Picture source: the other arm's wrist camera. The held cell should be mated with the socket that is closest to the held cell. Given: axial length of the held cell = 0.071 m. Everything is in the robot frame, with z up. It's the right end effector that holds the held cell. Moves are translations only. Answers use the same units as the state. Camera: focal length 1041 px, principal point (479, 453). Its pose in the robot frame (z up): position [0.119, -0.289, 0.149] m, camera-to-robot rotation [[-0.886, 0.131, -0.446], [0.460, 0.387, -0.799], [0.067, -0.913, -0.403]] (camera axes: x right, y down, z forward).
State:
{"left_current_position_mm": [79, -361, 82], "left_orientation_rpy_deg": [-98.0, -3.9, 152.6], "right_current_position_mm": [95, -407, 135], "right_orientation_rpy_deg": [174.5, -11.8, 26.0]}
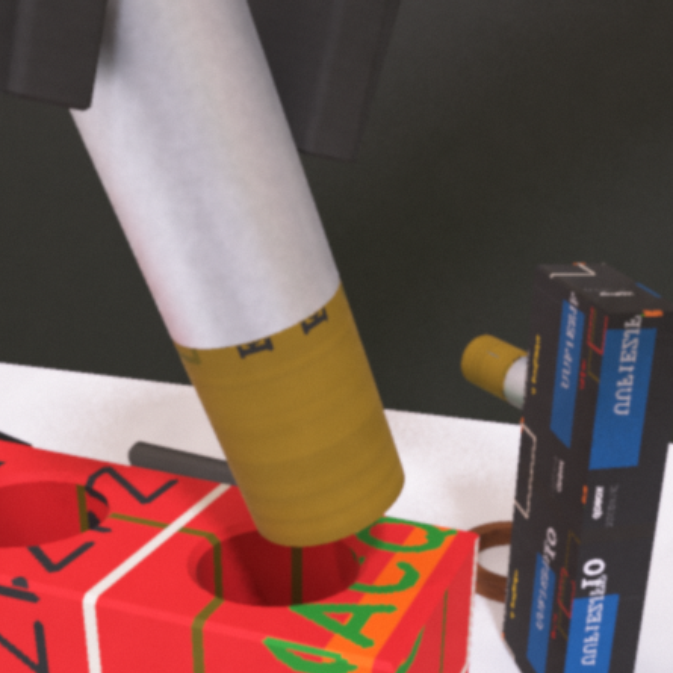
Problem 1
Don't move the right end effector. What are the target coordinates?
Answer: [95, -407, 135]
